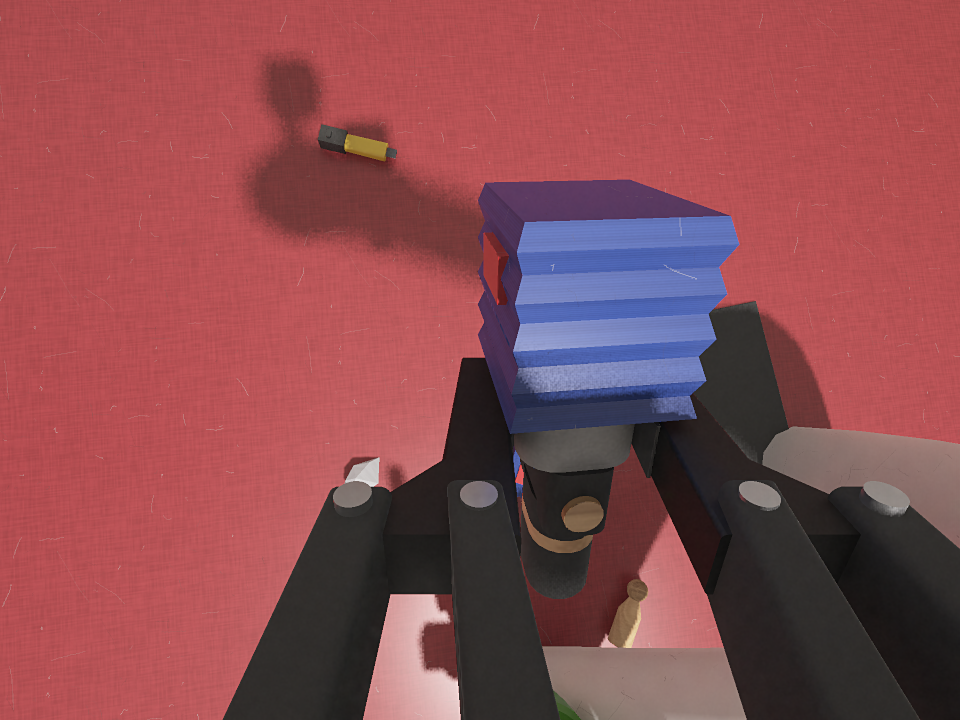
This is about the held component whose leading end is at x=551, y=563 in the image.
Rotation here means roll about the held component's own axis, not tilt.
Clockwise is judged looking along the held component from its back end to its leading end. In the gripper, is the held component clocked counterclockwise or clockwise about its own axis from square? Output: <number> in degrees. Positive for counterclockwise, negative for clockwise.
8
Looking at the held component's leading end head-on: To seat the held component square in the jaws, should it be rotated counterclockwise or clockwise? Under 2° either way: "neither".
Counterclockwise
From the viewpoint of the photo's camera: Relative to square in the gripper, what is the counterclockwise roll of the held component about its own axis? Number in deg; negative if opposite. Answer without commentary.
8
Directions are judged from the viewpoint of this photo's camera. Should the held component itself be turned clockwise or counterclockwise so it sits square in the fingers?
Clockwise
